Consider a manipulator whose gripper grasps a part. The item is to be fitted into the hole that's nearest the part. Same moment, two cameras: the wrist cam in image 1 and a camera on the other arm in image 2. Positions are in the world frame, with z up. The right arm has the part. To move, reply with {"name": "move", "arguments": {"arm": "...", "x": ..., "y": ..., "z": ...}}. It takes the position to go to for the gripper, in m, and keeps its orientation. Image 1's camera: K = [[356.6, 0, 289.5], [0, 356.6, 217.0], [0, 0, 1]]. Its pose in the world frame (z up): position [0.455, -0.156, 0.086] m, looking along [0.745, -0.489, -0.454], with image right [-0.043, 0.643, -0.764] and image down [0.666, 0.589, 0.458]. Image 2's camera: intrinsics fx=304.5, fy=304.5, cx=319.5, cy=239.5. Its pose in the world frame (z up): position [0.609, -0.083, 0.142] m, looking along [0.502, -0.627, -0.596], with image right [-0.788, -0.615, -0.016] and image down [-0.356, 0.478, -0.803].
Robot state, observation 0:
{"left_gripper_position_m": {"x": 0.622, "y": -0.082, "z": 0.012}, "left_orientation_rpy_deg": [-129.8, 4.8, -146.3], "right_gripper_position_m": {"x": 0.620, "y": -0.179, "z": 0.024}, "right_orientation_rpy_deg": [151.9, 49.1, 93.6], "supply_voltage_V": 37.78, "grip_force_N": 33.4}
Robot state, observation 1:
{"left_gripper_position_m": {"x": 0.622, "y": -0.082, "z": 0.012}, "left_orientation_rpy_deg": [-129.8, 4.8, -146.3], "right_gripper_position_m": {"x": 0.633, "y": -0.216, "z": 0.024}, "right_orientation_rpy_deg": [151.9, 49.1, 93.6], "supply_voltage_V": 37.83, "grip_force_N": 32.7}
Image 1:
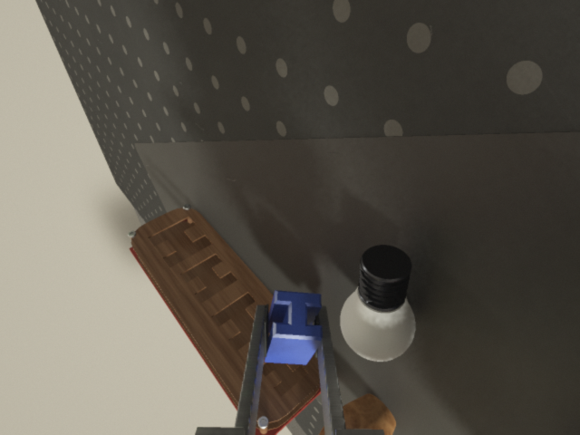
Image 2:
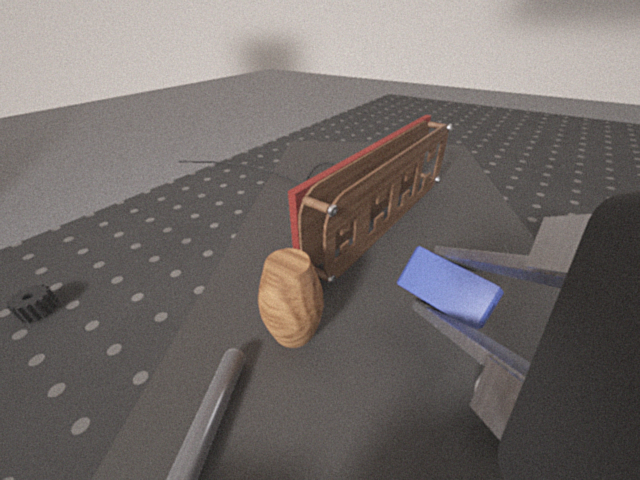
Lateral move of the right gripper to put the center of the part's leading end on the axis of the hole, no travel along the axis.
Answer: {"name": "move", "arguments": {"arm": "right", "x": 0.633, "y": -0.216, "z": 0.024}}
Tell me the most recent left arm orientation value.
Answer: [-129.8, 4.8, -146.3]
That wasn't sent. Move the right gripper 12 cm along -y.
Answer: {"name": "move", "arguments": {"arm": "right", "x": 0.633, "y": -0.336, "z": 0.024}}
